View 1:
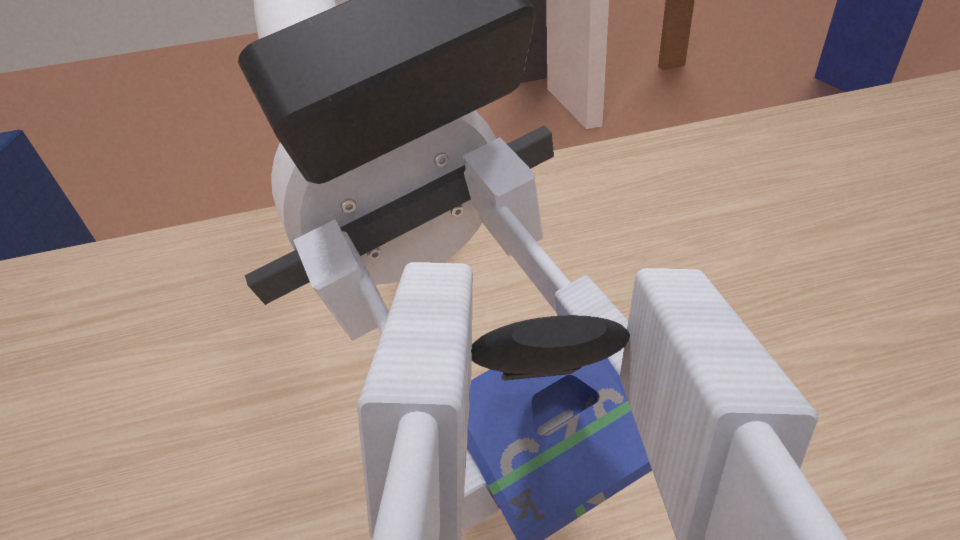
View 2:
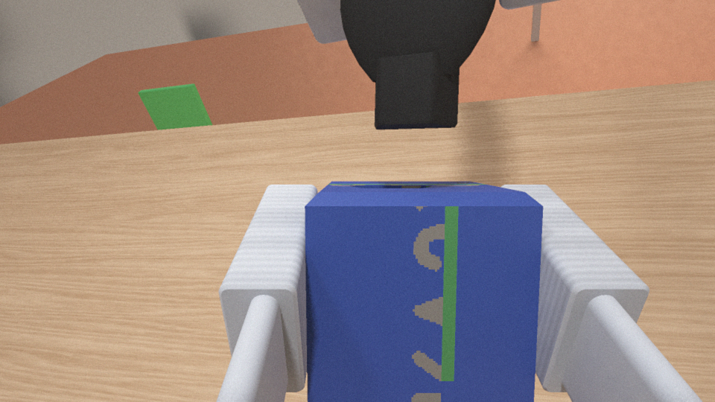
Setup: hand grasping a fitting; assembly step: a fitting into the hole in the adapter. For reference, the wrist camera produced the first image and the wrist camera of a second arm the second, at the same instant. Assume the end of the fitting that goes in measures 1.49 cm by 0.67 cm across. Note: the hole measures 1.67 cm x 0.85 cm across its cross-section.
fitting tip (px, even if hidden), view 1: (535, 361)
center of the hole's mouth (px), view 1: (560, 401)
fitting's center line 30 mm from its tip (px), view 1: (553, 339)
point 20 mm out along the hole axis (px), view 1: (575, 391)
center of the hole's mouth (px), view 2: (392, 186)
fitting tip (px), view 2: (409, 126)
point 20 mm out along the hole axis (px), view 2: (393, 81)
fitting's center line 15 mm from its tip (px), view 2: (412, 35)
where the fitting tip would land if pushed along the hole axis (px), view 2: (408, 190)
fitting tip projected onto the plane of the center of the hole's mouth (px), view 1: (531, 369)
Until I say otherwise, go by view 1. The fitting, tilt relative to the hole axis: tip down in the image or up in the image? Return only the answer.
up
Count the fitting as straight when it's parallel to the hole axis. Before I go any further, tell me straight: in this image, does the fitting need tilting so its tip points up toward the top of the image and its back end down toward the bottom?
No
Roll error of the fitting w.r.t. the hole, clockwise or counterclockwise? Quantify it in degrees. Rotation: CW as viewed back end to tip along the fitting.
clockwise, 24°
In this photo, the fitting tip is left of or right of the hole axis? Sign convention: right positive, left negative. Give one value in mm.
-6.4
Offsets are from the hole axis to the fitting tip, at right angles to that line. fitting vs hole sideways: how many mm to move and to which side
6.4 mm, right
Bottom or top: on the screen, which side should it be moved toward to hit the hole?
bottom
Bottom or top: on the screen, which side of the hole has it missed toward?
top
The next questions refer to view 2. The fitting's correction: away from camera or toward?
Away from the camera.
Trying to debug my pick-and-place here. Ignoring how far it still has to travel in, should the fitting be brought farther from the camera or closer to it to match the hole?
Farther
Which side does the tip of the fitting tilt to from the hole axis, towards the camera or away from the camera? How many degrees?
towards, 3°
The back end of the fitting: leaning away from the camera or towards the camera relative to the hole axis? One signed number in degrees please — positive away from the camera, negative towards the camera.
3
